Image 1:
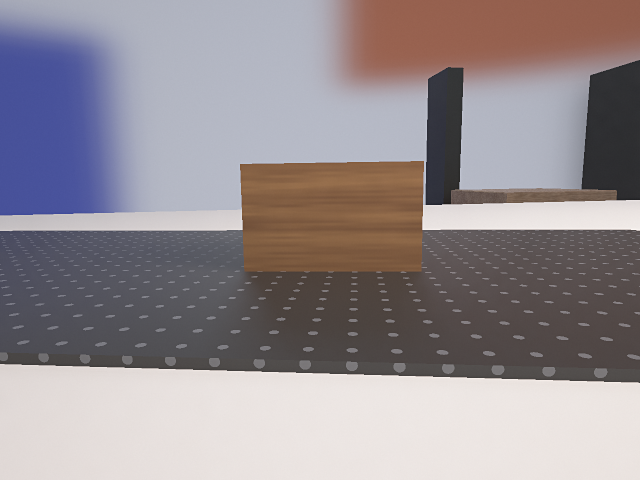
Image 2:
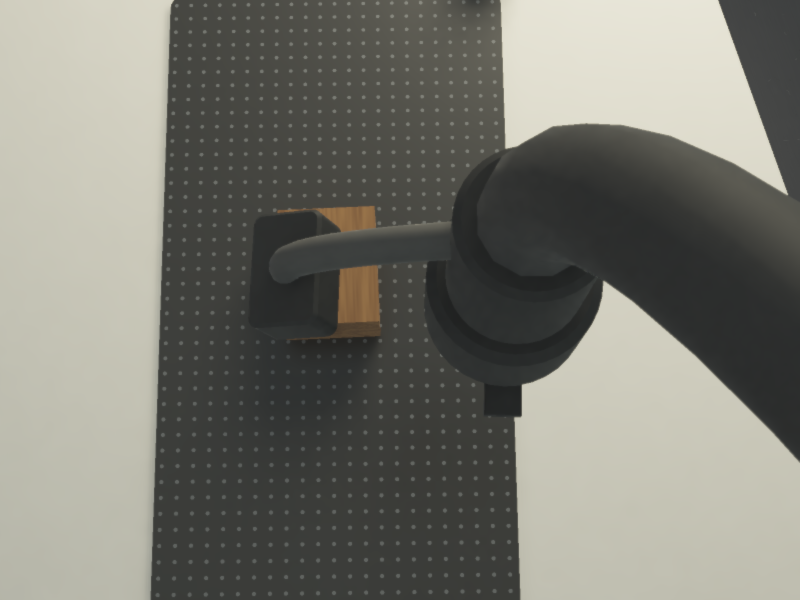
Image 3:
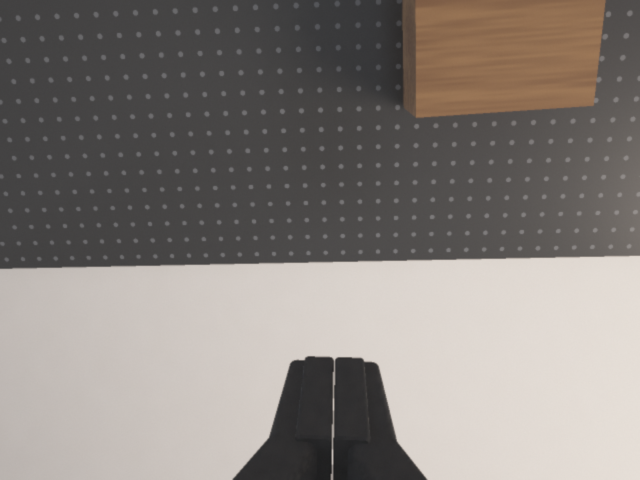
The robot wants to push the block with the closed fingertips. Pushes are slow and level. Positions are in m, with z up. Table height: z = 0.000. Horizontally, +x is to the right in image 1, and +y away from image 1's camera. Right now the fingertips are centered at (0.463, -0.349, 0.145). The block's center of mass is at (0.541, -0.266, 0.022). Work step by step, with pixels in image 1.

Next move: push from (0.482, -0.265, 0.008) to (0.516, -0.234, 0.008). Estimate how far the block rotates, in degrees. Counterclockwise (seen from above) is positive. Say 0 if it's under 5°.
Center of mass: (333, 212)
Path: (210, 241) to (286, 232)
Looking along the push, its line passes 0.040 m left of the center of mass.
Pushing on the left turns it clockwise.
Answer: -30
